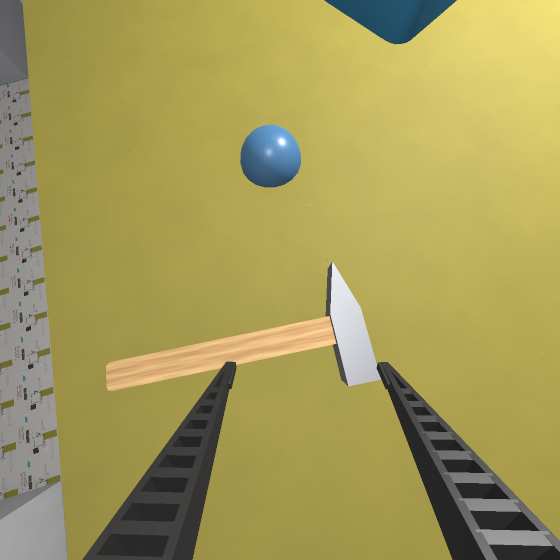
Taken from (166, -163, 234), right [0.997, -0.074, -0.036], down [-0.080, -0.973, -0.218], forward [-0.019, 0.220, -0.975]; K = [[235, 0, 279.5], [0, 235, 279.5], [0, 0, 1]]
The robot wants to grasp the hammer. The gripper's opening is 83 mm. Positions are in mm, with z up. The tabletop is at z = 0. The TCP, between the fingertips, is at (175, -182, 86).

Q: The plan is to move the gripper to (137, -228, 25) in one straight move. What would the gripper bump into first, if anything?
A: Nothing
